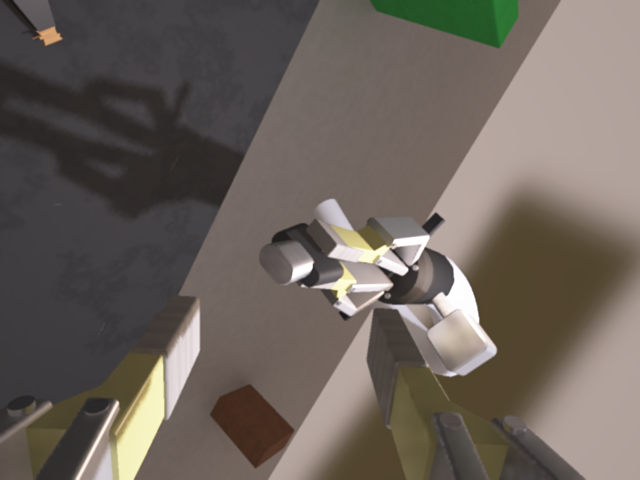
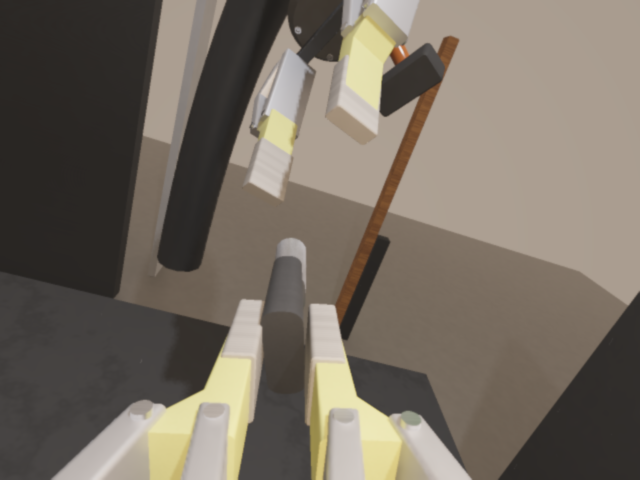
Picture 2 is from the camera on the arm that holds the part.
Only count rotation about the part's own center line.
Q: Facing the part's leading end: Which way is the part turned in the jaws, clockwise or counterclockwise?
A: Clockwise
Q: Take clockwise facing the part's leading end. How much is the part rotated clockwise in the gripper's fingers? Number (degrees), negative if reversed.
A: 6
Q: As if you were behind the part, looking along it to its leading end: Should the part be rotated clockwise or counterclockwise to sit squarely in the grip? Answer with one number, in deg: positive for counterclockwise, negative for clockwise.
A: -6
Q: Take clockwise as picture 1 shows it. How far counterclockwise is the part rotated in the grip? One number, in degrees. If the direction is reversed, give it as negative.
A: -6
